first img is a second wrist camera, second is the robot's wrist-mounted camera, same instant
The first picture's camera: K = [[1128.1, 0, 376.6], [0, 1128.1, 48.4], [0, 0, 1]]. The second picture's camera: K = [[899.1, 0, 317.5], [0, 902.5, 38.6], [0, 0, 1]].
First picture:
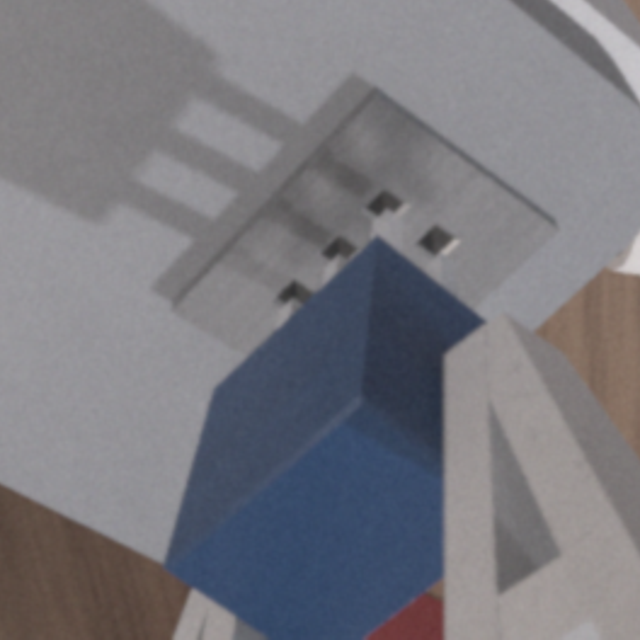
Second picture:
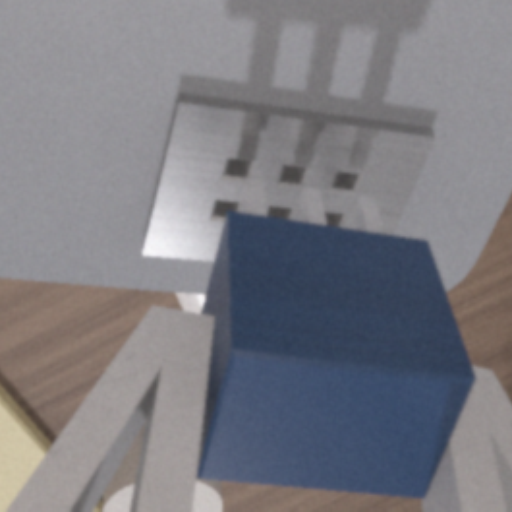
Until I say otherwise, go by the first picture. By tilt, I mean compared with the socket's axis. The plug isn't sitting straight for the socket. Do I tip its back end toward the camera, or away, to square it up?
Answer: Away
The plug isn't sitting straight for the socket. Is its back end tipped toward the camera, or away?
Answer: Toward
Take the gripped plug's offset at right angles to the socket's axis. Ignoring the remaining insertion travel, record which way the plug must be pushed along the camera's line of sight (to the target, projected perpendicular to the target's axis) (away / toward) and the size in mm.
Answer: Away, 1 mm
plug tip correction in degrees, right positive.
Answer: -8
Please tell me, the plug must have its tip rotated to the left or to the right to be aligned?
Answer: To the left.
